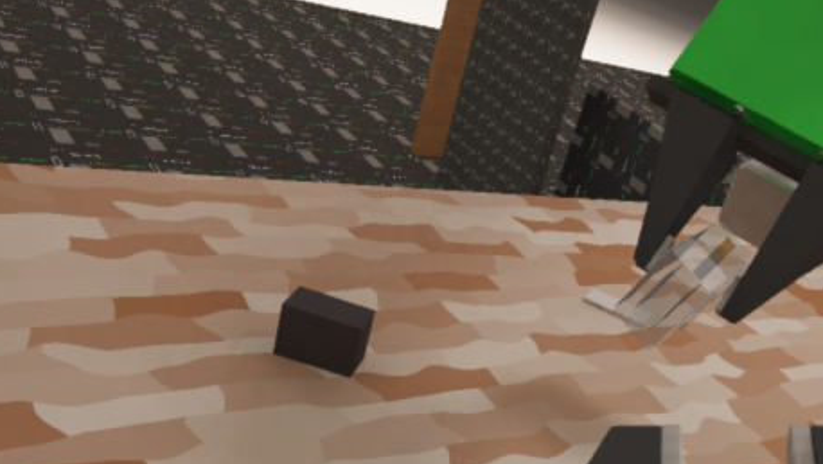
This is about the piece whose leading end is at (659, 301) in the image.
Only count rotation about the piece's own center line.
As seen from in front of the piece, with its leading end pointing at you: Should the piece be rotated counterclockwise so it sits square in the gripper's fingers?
yes
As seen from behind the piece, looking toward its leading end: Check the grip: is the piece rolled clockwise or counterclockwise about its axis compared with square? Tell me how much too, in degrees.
counterclockwise, 20 degrees
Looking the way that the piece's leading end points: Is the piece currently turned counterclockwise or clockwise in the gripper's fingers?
counterclockwise
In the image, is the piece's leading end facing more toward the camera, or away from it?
toward
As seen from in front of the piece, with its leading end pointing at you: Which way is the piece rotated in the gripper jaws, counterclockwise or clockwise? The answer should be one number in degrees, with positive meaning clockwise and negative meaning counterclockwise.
20
